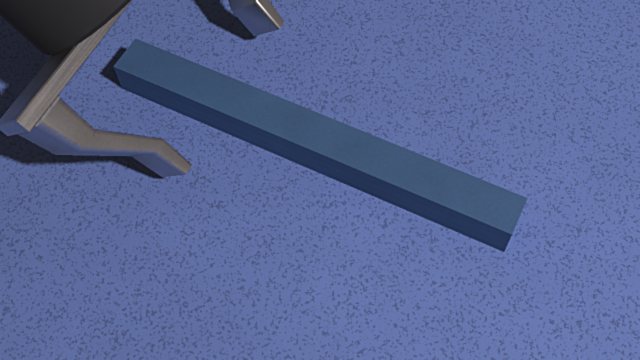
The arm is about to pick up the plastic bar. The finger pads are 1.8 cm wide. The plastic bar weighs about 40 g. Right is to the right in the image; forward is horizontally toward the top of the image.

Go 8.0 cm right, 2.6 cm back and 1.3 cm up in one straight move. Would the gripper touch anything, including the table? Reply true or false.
false
